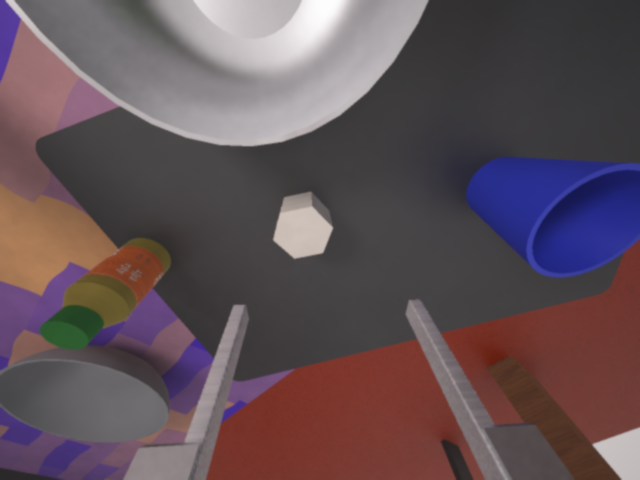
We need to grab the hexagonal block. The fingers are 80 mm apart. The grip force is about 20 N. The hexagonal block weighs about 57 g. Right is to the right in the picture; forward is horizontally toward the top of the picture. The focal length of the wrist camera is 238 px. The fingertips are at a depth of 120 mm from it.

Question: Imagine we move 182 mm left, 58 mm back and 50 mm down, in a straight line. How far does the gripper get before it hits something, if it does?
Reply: About 125 mm

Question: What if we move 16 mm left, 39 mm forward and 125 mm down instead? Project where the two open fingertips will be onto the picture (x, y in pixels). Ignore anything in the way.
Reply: (253, 172) and (344, 172)

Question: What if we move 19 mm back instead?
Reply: (253, 335) and (399, 330)
